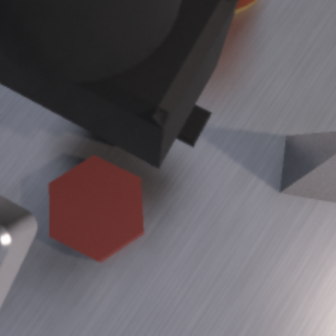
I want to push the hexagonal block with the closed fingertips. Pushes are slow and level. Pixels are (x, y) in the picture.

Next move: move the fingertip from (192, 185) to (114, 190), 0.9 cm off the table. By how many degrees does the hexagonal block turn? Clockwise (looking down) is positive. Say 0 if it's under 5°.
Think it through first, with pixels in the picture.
In the picture, it goes mostly left.
The center of mass is at (97, 209).
The push's line passes above the center of mass.
Pushing left, above the center of mass, turns it counterclockwise.
Answer: -33
